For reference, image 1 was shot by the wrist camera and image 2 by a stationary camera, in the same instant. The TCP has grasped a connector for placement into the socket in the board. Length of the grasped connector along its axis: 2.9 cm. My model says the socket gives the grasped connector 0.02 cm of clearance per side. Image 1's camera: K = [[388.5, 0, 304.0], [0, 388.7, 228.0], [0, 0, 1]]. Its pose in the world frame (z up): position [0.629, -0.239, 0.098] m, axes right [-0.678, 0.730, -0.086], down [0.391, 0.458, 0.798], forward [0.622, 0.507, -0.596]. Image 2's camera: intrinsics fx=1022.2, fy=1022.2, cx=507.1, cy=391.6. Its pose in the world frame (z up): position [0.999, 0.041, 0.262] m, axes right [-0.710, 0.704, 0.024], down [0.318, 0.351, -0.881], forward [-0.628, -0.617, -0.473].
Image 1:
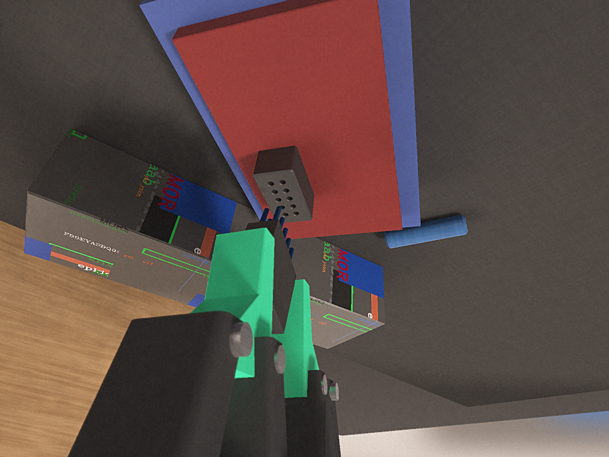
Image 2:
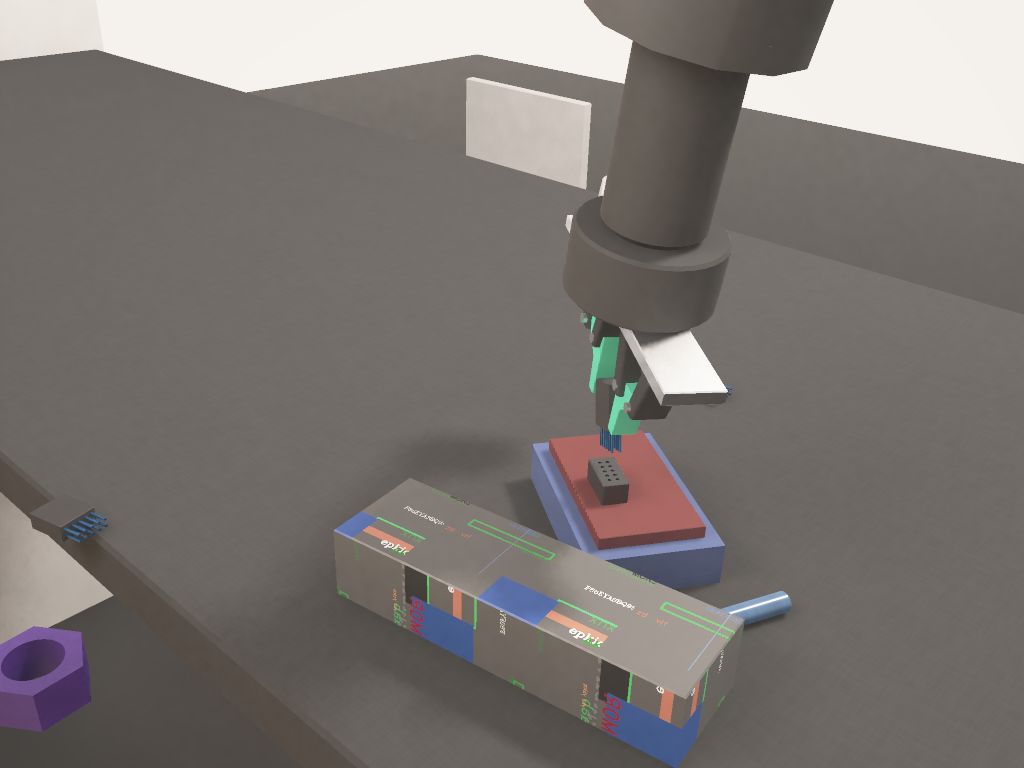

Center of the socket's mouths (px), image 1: [284, 199]
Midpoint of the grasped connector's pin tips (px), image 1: [279, 230]
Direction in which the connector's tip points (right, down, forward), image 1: [0.13, -0.57, 0.81]
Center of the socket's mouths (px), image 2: [608, 470]
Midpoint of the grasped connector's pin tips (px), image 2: [610, 448]
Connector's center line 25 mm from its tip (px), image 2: [611, 391]
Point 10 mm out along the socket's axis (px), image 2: [610, 450]
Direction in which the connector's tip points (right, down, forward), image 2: [0.01, 0.98, 0.17]
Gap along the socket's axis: 11.2 mm
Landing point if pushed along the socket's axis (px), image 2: [608, 470]
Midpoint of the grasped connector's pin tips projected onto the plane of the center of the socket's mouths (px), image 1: [284, 199]
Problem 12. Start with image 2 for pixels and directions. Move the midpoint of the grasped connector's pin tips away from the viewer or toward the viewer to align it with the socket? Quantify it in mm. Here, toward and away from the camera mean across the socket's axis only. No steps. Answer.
Away, 0.1 mm
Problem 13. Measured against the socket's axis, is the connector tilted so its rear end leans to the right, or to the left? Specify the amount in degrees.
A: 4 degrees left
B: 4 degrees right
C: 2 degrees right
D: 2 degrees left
A
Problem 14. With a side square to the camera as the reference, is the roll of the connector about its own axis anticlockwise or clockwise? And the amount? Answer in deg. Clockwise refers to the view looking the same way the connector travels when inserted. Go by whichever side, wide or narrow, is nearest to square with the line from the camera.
Anticlockwise, 18 degrees
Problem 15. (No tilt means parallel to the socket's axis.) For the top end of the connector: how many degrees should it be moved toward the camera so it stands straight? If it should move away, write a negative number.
+18°
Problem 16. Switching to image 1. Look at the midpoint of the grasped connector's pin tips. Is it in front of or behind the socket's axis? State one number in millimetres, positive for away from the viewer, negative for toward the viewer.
0.1
